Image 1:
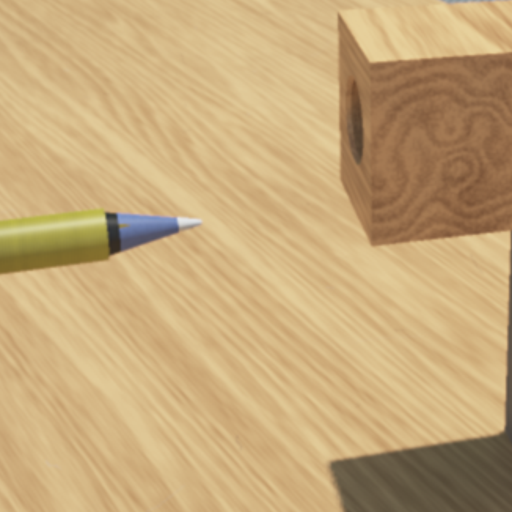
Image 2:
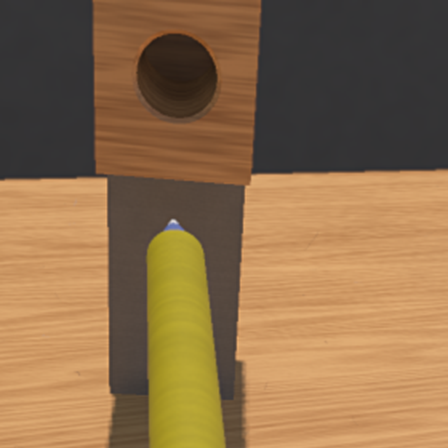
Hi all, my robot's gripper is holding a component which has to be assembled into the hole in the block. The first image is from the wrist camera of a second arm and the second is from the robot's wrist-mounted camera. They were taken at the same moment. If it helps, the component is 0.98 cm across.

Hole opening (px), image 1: (354, 120)
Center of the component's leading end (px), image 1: (201, 222)
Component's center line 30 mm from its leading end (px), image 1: (35, 243)
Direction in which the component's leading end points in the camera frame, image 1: [0.93, -0.10, 0.36]
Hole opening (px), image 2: (176, 77)
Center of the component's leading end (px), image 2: (173, 222)
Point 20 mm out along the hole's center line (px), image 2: (174, 105)
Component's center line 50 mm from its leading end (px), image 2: (180, 335)
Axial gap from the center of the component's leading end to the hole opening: 29.8 mm
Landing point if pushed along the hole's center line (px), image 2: (176, 172)
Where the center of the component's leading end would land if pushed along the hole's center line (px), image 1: (355, 206)
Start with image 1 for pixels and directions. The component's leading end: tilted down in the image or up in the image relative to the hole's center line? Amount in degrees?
Up, 1°
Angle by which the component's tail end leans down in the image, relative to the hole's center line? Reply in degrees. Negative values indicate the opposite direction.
+1
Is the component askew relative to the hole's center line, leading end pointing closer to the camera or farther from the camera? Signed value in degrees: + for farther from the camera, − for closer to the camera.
+2
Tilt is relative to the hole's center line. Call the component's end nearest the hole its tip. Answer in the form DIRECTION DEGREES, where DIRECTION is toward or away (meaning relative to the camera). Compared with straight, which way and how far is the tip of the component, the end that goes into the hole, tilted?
away 2
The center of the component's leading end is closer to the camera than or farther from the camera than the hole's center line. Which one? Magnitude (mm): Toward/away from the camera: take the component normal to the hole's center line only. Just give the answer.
Farther, 7.0 mm
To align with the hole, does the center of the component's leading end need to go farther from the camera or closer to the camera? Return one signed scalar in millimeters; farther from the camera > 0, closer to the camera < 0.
-7.0
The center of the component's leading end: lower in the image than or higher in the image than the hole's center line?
Lower
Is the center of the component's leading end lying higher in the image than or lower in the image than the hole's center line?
Lower
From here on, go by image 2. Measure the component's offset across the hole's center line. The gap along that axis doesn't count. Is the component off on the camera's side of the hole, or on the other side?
the other side
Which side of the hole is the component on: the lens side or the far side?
the far side
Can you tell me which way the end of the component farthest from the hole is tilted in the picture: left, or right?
Right
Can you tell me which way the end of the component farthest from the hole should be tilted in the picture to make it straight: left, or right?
Left
